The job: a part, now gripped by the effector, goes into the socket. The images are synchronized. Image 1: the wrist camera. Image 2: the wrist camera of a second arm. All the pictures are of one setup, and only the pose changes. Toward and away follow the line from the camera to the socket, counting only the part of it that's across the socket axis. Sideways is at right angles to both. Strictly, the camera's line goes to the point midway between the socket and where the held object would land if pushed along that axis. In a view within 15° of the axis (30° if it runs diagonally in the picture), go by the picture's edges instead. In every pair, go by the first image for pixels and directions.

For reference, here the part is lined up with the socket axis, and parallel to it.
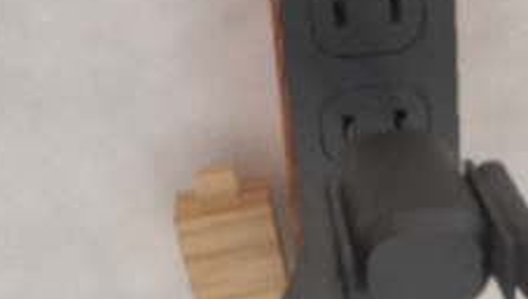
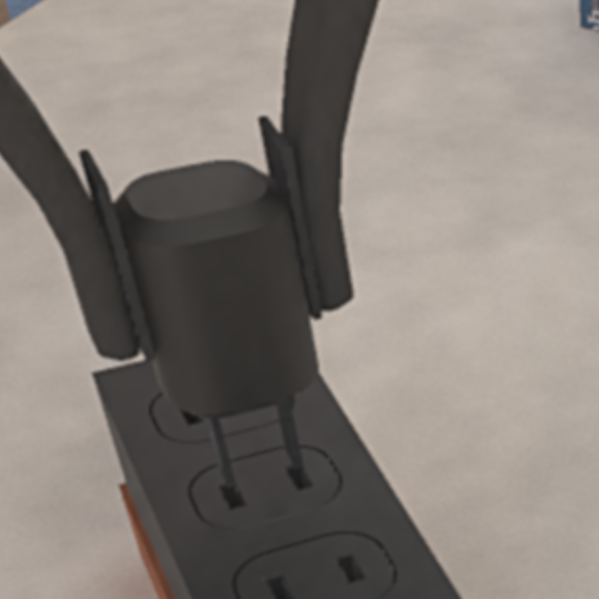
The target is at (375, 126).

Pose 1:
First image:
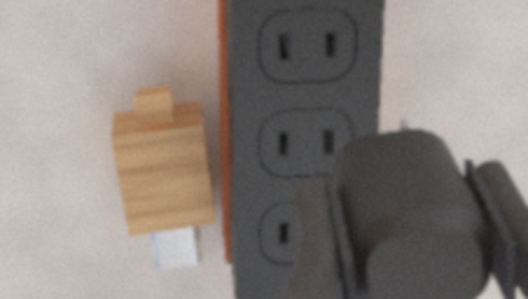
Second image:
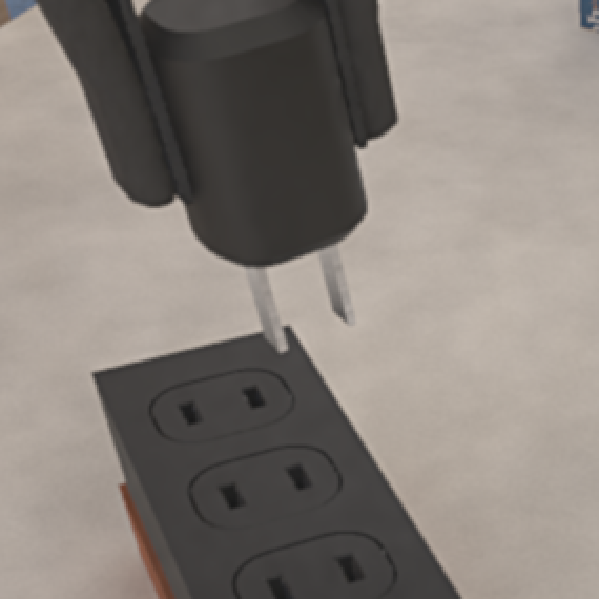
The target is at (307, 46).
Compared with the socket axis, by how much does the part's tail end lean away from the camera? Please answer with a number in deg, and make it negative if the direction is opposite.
-2
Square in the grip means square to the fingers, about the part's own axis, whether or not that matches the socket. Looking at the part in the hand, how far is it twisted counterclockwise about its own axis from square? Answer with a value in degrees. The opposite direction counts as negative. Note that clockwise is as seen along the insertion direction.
2
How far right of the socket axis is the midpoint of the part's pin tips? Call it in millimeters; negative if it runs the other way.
7
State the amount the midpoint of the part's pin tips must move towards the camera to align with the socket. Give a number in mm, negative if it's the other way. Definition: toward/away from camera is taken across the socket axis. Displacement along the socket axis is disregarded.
13

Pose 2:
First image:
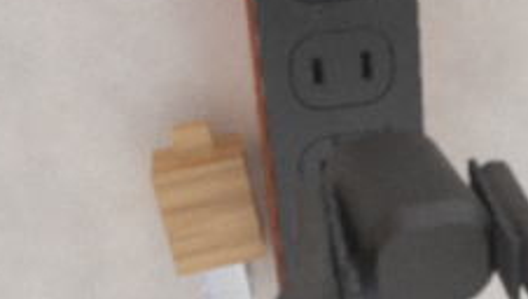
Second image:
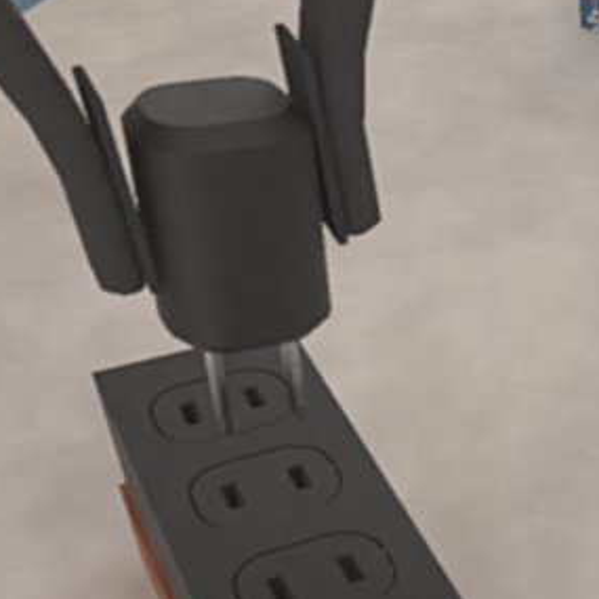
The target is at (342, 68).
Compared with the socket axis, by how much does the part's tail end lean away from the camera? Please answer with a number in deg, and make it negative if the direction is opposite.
0
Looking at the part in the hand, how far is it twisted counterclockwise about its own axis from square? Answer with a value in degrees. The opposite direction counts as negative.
0
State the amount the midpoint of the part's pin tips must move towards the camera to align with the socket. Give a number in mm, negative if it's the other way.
10
